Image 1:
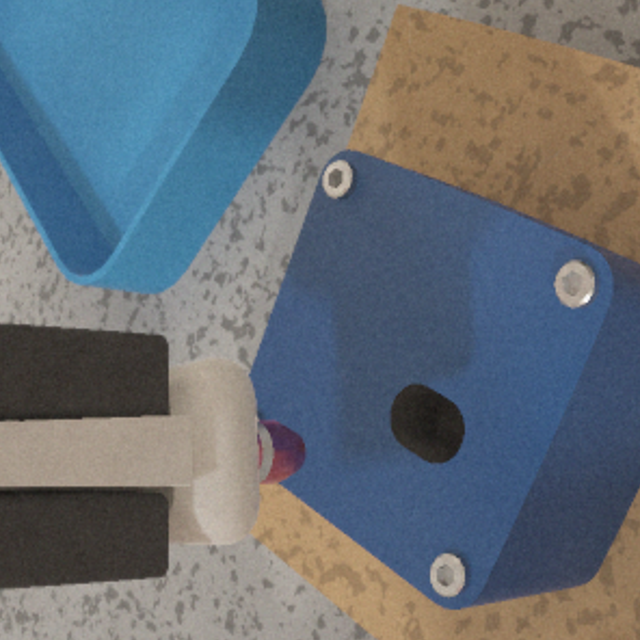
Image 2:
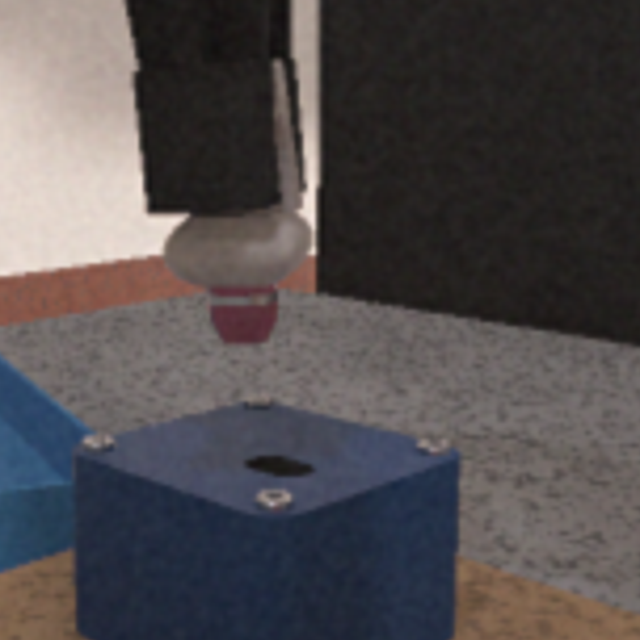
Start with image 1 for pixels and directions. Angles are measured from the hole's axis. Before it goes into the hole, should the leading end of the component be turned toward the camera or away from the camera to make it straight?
away
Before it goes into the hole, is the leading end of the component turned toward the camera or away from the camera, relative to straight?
toward
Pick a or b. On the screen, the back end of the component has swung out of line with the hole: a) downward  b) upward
a
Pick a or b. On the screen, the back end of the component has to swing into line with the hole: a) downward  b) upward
b
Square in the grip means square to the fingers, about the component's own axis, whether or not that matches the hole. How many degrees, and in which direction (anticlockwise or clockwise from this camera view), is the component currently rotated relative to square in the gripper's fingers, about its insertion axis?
3°, anticlockwise
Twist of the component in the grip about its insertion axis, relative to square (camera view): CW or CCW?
CCW
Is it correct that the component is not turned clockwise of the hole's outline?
Yes
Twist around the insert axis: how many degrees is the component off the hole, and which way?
30°, counterclockwise
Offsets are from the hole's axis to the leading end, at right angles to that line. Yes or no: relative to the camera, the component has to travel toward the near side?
Yes
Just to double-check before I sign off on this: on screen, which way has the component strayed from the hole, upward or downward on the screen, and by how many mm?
Downward, 4.9 mm
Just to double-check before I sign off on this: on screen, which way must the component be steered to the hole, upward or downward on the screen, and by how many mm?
Upward, 4.9 mm
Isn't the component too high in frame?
No
